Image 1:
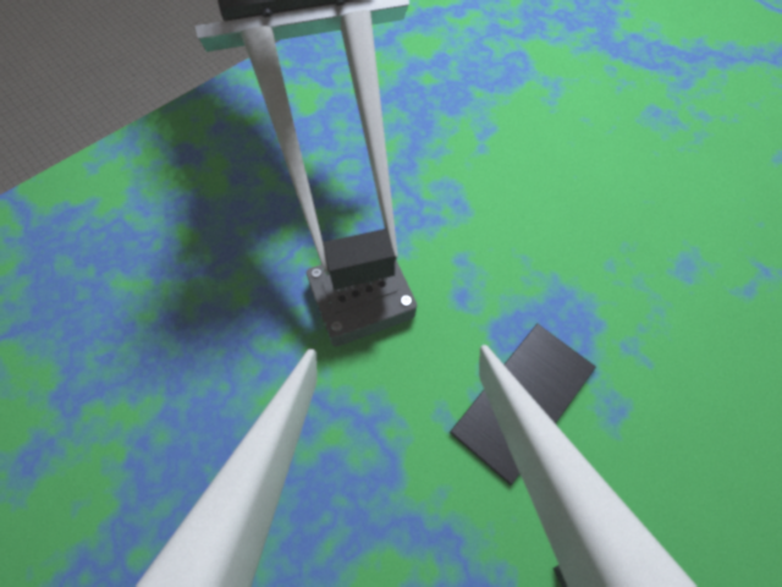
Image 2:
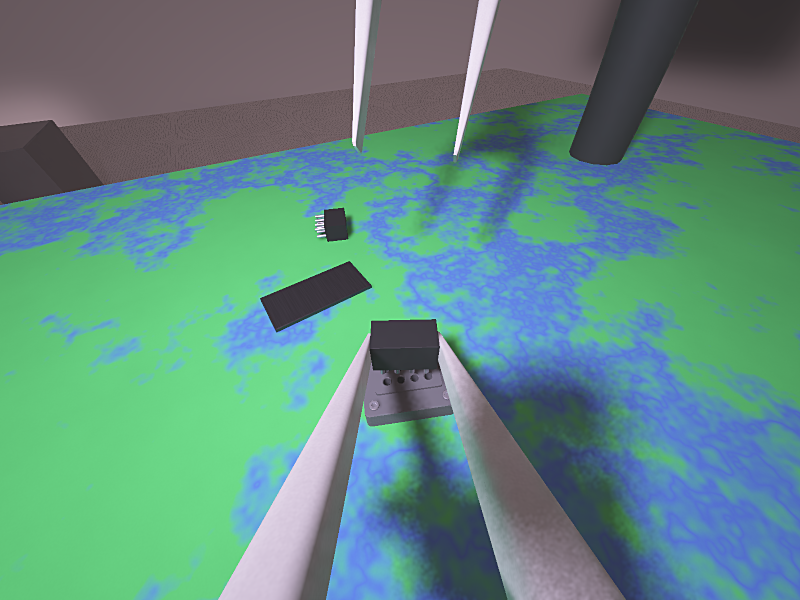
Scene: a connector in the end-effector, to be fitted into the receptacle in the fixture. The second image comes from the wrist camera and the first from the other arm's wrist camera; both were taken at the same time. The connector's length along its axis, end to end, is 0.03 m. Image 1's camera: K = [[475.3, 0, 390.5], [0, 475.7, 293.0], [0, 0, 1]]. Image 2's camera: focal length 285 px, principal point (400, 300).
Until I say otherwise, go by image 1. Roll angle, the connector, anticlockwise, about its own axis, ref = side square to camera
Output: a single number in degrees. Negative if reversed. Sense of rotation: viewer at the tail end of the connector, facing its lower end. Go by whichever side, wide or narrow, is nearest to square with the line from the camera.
9
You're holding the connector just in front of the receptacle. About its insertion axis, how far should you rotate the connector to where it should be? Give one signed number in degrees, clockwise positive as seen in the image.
-7°
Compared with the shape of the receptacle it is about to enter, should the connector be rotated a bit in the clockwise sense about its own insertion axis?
No
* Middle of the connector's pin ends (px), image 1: (361, 277)
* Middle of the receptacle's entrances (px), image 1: (359, 285)
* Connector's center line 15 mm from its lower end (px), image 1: (360, 264)
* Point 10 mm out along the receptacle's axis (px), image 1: (358, 276)
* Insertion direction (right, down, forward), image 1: [-0.01, 0.44, 0.90]
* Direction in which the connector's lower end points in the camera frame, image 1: [-0.01, 0.44, 0.90]
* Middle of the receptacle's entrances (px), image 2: (406, 372)
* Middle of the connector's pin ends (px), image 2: (404, 364)
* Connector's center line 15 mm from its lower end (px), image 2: (404, 350)
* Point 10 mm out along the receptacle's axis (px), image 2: (406, 363)
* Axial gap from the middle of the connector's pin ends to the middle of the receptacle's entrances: 8.3 mm
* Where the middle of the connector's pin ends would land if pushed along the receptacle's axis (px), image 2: (404, 372)
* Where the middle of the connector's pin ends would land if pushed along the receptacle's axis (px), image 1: (362, 284)
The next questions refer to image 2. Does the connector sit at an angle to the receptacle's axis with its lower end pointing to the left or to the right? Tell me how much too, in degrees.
0°
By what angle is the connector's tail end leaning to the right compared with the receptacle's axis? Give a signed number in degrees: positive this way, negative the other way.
0
